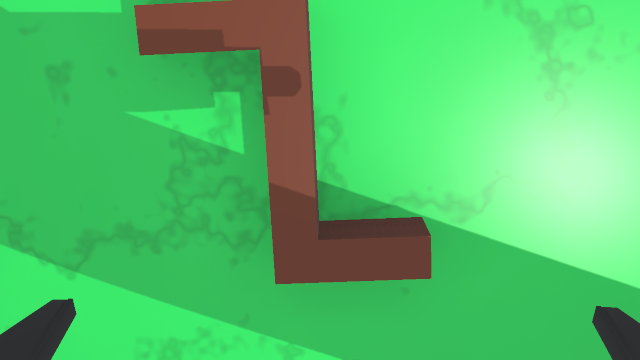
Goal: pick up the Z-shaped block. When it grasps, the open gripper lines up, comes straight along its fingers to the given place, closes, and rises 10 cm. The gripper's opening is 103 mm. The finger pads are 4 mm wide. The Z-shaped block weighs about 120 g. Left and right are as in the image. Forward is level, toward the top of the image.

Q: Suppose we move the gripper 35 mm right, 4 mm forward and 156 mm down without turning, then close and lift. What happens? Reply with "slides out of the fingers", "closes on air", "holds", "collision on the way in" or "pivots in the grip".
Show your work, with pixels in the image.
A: Open fingertips: (295, 149) and (529, 151)
Their height above the table: 17 mm
Way in: a finger hits the Z-shaped block at (292, 165).
Answer: collision on the way in

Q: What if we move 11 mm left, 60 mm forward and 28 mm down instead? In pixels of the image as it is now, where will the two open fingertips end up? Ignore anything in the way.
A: (52, 2) and (518, 3)

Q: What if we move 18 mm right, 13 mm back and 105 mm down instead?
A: (241, 216) and (521, 220)
